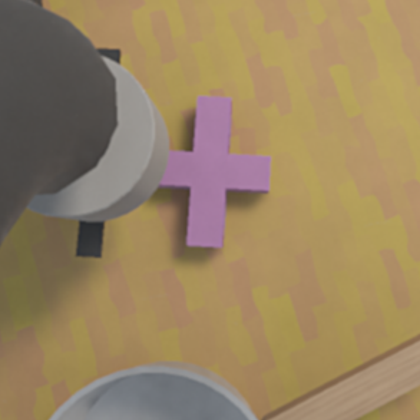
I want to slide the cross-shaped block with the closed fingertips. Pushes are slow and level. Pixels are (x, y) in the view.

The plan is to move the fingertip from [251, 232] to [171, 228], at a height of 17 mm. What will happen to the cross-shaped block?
It slides, and turns clockwise by about 40° (seen from above).
